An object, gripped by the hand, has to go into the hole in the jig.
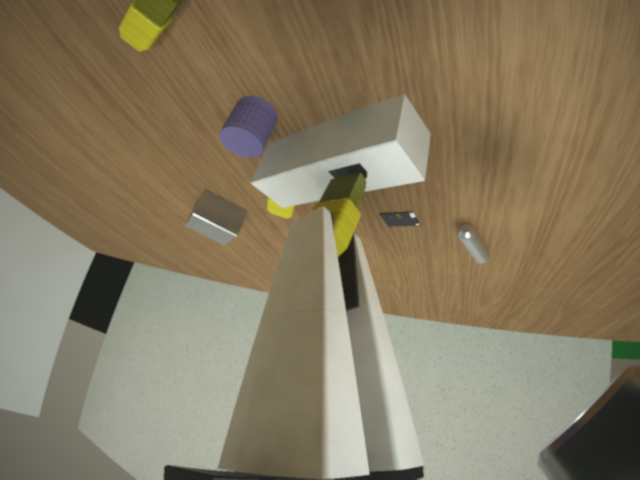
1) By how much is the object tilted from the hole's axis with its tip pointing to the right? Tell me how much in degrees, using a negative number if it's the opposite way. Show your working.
Tip at (350, 182)
10 mm back along its center line: (342, 198)
If it were straight, that would be at (345, 201)
The difference has a component of 3.1 px to the left
At about 2.35 px/mm, that's 3.1 / 2.35 = 1.3 mm
Its back end leans asin(1.3 / 10) = 7° that way, so its tip points to the right
So: 7
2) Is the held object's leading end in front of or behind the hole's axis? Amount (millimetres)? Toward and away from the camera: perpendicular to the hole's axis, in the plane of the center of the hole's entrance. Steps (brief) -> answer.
Tip at (350, 182), hole at (349, 174)
Gap along the axis ≈ 3.2 mm
Pushed straight in, it lands at (352, 176)
Its miss has a component of 2.0 px away from the viewer
Scale that way ≈ 1.28 px/mm
Offset = 2.0 / 1.28 = 1.6 mm
So: behind, 1.6 mm
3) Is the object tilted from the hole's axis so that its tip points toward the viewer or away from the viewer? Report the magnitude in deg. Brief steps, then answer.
If it were straight, the object would be seen about 56° from end-on
It's seen about 49° from end-on
Its back end leans 56 - 49 = 7° toward the viewer, so its tip points away from the viewer
So: away, 7°
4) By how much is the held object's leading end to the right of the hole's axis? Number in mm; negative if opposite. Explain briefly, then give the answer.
Tip at (350, 182), hole at (349, 174)
Gap along the axis ≈ 3.2 mm
Pushed straight in, it lands at (352, 176)
Its miss has a component of 3.2 px to the right
Scale that way ≈ 2.26 px/mm
Offset = 3.2 / 2.26 = 1.4 mm
So: 1.4
